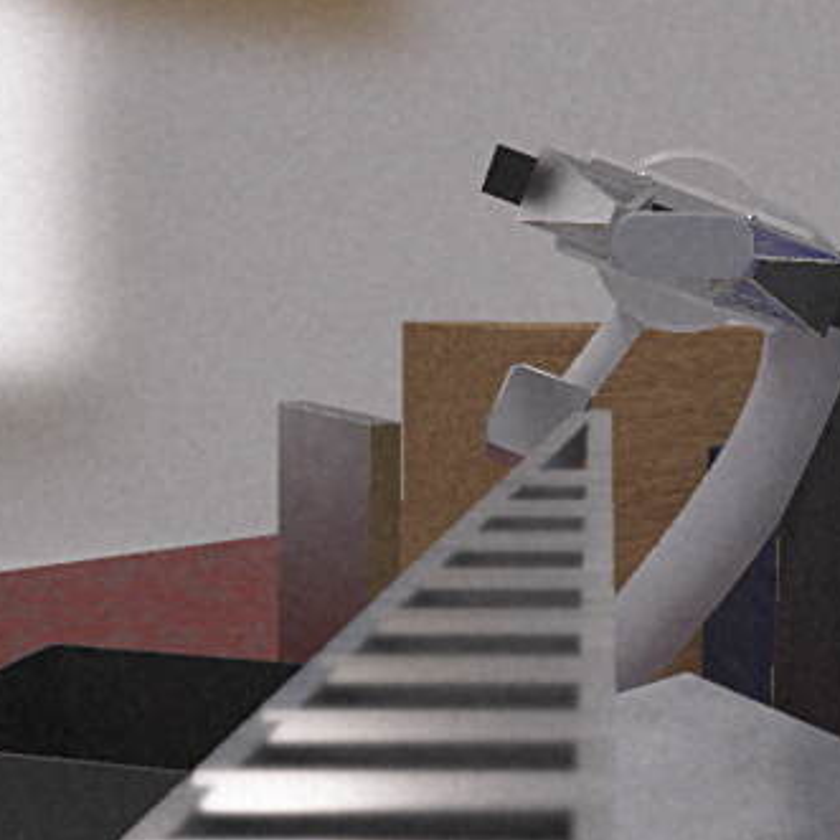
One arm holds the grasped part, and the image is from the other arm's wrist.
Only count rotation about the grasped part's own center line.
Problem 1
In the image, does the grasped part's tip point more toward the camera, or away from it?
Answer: toward

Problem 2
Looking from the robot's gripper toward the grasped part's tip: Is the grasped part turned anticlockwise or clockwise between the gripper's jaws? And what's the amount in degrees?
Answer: 20° clockwise
